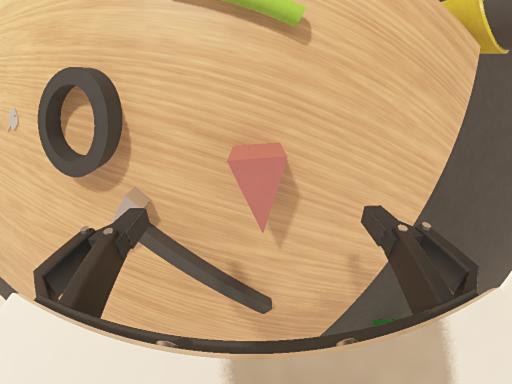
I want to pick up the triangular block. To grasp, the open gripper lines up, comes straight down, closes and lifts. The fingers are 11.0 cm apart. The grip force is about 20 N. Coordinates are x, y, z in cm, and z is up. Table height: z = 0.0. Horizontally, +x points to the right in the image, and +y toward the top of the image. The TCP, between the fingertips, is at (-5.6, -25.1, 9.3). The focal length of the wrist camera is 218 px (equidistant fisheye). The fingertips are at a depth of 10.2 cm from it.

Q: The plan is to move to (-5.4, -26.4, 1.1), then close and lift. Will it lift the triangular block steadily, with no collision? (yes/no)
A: yes
